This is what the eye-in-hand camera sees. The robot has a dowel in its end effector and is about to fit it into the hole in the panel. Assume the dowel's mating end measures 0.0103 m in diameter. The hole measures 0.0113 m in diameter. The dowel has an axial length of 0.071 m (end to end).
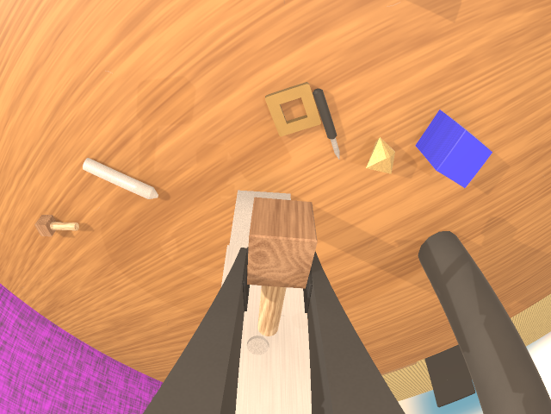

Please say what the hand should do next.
Move the dowel 3.9 mm left and 6.7 mm toward the camera. Then guide it straight in.

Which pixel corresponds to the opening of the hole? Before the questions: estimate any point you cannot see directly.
x=257, y=345

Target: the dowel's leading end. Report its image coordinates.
x=267, y=327

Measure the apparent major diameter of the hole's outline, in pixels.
22

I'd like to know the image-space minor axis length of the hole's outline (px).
19

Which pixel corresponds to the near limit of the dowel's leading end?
x=266, y=336

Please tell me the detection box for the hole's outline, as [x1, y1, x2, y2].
[246, 335, 268, 355]

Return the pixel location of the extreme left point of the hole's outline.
x=246, y=343

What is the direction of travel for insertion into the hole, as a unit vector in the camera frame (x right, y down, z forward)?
[-0.09, 0.78, 0.61]

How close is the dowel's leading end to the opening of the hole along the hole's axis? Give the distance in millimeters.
8.6 mm

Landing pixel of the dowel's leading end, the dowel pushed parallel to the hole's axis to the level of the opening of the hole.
x=266, y=335

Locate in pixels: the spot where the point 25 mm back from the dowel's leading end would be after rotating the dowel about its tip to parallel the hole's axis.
x=272, y=300

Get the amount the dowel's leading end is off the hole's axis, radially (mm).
7.7
